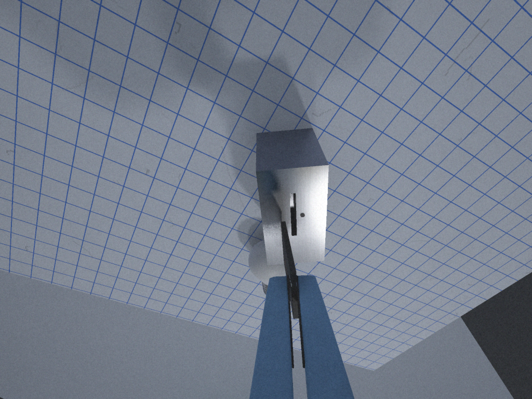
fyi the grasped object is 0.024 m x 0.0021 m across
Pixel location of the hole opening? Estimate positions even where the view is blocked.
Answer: (293, 215)
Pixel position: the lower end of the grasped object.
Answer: (284, 242)
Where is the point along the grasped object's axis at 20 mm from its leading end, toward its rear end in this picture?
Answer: (290, 273)
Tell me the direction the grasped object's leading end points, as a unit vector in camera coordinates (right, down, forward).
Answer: [-0.06, -0.48, 0.88]
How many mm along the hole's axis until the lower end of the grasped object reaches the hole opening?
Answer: 4.9 mm
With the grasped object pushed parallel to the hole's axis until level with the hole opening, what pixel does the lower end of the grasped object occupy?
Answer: (283, 235)
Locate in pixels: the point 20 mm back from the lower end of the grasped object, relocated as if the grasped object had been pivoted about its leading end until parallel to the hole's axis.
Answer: (288, 277)
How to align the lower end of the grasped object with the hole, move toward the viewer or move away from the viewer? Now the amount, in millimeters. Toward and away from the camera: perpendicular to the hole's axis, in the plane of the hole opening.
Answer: toward, 11.3 mm
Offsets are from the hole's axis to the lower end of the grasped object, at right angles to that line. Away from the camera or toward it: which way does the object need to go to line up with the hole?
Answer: toward
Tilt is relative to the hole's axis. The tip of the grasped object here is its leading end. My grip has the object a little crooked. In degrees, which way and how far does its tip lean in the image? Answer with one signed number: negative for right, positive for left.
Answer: 3°
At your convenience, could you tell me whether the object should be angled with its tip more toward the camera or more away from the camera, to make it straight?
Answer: Toward
